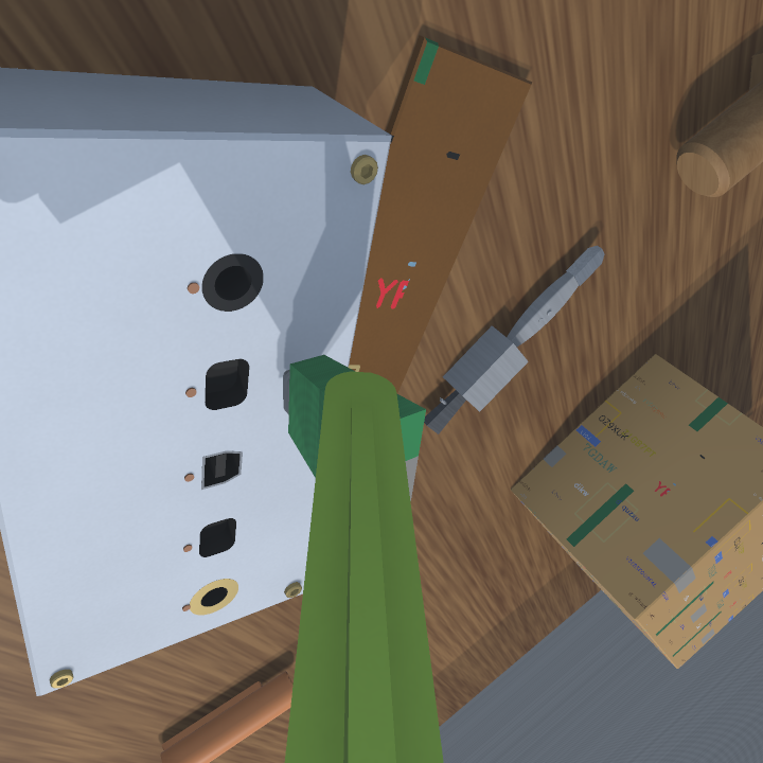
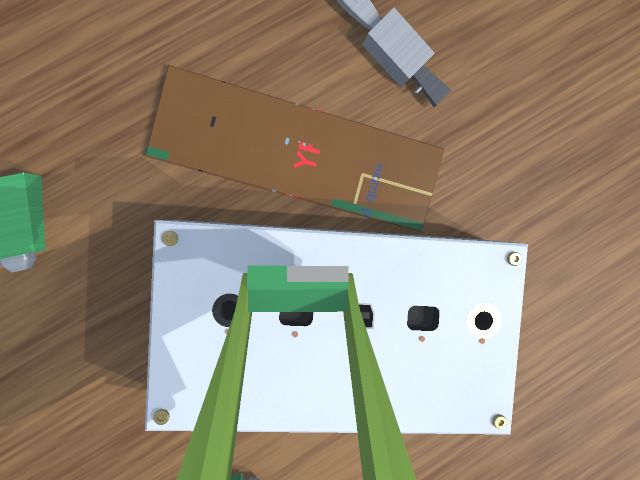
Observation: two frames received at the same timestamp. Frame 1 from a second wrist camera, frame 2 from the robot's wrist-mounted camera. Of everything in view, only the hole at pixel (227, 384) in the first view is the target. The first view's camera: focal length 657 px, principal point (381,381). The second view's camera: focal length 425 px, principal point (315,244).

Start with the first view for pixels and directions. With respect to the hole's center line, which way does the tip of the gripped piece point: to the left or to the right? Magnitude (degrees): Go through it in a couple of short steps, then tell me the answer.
Tip at (292,380)
10 mm back along its center line: (317,406)
If it were straight, that would be at (314,410)
The difference has a component of 4.3 px to the right
At about 5.27 px/mm, that's 4.3 / 5.27 = 0.8 mm
Its rear end leans asin(0.8 / 10) = 5° that way, so its tip points to the left
Answer: 5° left
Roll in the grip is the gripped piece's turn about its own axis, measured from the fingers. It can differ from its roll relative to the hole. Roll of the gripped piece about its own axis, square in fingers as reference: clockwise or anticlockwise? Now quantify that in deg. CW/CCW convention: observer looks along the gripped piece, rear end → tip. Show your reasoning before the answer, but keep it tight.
Across its tip, its midline runs from (282,383) to (301,377)
Square in the fingers, that would run from (282,383) to (301,377)
So it's rolled about 0°
Answer: 0°
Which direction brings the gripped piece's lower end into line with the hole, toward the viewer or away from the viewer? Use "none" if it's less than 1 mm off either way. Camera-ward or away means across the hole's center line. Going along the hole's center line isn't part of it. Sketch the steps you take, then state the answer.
The first view: tip at (292,380), hole at (227,384)
The second view: tip at (298,277), hole at (296,313)
Let g be the gap along the axis, d the offset away from the first view's camera, and s the offset to the right in the first view
s ≈ 10.8 mm
In the first view it looks 6.0 mm out along the axis: 0.68 g + 0.73 d - 0.04 s = 6.0
In the second view it looks 3.7 mm across the axis (right is positive): 0.98 d - 0.21 s = 3.7
Solving: g = 2.9 mm, d = 6.1 mm
Answer: Toward
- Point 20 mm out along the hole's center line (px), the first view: (269,450)
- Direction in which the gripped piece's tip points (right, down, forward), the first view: [-0.58, -0.50, 0.65]
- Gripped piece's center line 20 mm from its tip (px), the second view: (298,283)
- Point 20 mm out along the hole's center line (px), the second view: (300,328)
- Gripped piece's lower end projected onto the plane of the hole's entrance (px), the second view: (297,276)
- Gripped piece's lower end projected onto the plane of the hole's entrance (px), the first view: (285,372)
